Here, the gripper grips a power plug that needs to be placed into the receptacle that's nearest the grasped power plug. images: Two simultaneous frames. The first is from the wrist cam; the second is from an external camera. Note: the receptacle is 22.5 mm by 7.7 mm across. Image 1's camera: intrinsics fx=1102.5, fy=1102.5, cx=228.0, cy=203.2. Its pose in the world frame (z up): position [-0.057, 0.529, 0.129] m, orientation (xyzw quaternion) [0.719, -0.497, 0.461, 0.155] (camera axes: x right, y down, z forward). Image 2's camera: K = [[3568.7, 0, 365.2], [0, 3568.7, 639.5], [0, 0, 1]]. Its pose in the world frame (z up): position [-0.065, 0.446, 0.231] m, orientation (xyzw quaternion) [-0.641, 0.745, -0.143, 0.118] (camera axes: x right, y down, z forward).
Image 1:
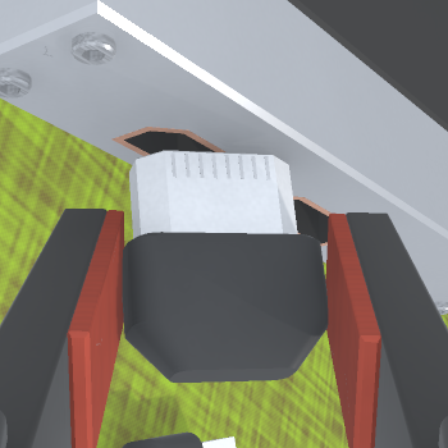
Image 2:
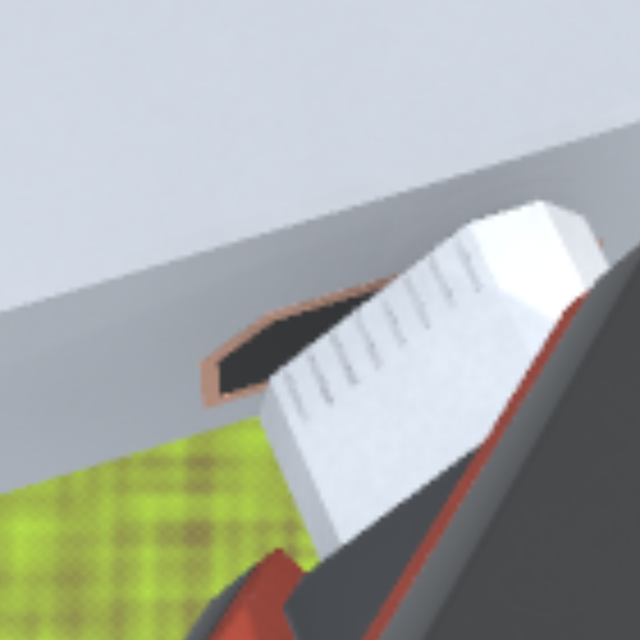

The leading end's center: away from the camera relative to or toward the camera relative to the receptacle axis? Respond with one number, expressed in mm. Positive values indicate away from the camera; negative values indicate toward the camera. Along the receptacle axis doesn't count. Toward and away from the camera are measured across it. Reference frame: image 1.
-2.4

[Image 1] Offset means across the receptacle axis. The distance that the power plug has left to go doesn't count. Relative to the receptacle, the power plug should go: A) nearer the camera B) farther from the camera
B

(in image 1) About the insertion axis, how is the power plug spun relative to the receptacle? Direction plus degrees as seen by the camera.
CCW 38°

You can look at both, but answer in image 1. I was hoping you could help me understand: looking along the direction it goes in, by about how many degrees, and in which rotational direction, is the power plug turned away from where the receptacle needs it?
38° counterclockwise
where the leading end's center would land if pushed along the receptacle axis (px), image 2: (394, 288)
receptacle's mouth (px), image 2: (402, 311)
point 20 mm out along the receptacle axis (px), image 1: (196, 295)
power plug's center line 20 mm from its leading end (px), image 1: (226, 300)
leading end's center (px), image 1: (212, 162)
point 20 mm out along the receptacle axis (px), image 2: (518, 614)
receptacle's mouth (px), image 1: (195, 159)
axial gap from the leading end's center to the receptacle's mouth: 1.6 mm
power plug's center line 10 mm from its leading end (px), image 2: (469, 455)
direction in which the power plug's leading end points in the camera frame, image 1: [-0.10, -0.92, 0.38]

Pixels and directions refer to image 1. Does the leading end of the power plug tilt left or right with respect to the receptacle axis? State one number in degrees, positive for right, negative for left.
-4

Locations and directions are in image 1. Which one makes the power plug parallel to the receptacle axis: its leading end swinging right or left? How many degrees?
4 degrees right
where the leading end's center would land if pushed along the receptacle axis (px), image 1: (212, 152)
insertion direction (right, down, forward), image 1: [-0.02, -0.92, 0.38]
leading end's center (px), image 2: (402, 311)
